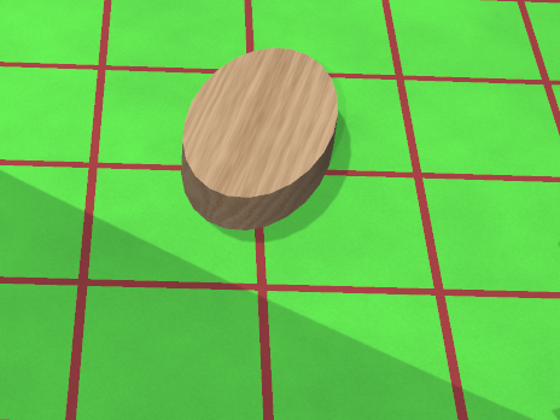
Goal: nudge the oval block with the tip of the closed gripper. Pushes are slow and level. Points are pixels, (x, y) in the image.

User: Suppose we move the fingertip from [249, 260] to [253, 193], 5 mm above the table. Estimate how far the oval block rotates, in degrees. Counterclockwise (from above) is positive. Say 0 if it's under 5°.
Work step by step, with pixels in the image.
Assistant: In the image, it goes mostly up.
The center of mass is at [260, 133]. Projected to the push's height, it's at [259, 138].
The push's line passes through the center of mass.
Pushing up, through the center of mass, slides it with almost no turn.
Answer: 0
